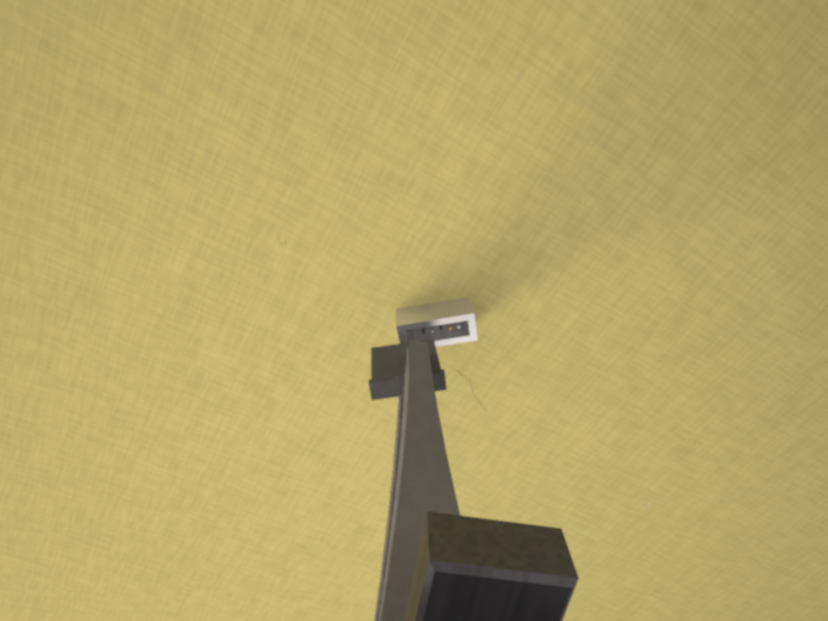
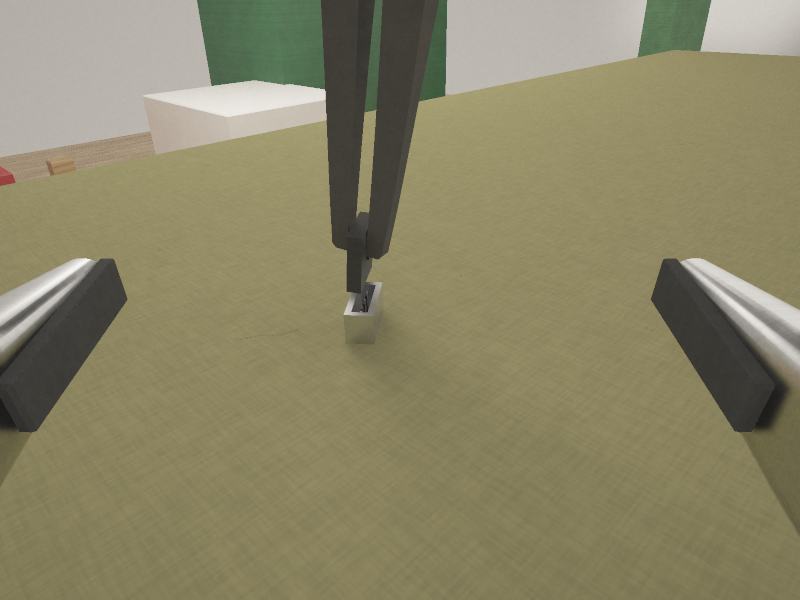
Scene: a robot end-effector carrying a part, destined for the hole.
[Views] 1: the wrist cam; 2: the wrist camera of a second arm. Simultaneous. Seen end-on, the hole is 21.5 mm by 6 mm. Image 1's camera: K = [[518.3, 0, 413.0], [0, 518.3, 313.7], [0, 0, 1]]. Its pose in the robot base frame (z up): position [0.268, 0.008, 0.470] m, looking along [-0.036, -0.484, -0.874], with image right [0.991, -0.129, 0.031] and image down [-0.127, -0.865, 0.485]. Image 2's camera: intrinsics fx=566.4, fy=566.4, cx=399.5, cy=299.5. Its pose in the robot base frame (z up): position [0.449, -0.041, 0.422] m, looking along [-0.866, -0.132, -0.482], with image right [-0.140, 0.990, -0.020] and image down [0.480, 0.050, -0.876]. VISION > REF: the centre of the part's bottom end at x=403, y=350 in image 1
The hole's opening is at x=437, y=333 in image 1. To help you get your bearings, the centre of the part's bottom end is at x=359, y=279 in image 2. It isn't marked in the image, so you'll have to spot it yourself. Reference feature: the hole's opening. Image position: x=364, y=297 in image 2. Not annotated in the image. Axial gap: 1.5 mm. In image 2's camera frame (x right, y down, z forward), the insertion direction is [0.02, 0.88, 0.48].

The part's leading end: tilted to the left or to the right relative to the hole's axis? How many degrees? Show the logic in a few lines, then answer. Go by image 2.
Leading end at x=359, y=279
20 mm back along its center line: x=361, y=232
If it were straight, that would be at x=356, y=231
The difference has a component of 4.2 px to the right
At about 2.7 px/mm, that's 4.2 / 2.7 = 1.6 mm
Its rear end leans asin(1.6 / 20) = 5° that way, so its leading end points to the left
Final answer: 5 degrees left
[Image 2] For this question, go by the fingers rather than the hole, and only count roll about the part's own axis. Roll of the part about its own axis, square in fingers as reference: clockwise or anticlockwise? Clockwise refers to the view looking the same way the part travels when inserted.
Anticlockwise
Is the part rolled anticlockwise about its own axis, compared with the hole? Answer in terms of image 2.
No
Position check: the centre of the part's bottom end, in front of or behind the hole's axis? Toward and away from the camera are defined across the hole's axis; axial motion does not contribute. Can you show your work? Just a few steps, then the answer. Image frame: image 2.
Image 2: leading end at x=359, y=279, hole at x=364, y=297
Image 1: leading end at x=403, y=350, hole at x=437, y=333
Let g be the gap along the axis, d the offset away from image 2's camera, and s the offset to the right in image 2
s ≈ -1.2 mm
In image 2 it looks 7.3 mm out along the axis: 0.88 g + 0.48 d = 7.3
In image 1 it looks -12.0 mm across the axis (right is positive): -0.98 d - 0.22 s = -12.0
Solving: g = 1.5 mm, d = 12.5 mm
Final answer: Behind
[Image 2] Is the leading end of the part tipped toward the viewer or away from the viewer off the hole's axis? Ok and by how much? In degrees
4 degrees away
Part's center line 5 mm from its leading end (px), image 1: x=404, y=357
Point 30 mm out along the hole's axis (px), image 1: x=444, y=388
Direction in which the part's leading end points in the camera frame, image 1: [-0.07, -0.40, 0.92]
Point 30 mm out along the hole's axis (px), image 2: x=359, y=221
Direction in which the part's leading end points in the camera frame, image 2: [-0.06, 0.84, 0.54]
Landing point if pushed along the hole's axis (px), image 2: x=359, y=282
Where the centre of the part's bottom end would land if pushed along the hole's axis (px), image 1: x=403, y=347
